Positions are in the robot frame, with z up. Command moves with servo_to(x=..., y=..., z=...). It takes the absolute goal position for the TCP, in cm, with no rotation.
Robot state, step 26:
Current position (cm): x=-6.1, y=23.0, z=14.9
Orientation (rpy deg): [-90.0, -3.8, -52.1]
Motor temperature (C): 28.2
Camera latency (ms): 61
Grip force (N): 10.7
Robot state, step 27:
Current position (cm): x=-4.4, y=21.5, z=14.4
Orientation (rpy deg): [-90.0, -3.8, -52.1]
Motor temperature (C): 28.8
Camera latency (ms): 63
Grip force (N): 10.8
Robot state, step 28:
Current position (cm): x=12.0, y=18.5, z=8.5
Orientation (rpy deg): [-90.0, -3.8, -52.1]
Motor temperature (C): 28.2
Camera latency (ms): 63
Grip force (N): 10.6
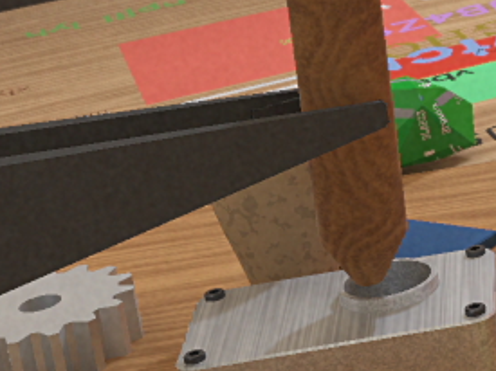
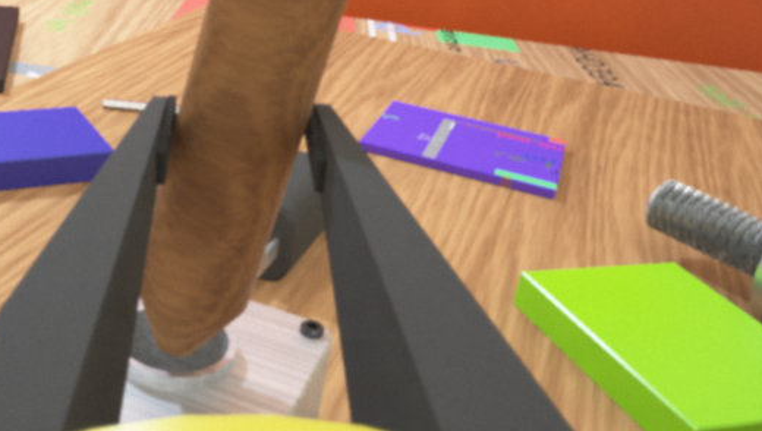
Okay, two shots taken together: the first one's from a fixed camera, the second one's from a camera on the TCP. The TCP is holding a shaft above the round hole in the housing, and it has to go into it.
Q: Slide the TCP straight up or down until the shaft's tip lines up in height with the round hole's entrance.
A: servo_to(x=12.0, y=18.5, z=8.3)

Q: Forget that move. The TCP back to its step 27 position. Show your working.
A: Now at x=12.0, y=18.5, z=8.5
Move by x=-16.4, y=3.0, z=5.9
x: 12.0 - 16.4 = -4.4
y: 18.5 + 3.0 = 21.5
z: 8.5 + 5.9 = 14.4
Final answer: servo_to(x=-4.4, y=21.5, z=14.4)

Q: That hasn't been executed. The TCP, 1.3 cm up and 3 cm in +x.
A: servo_to(x=15.0, y=18.5, z=9.8)
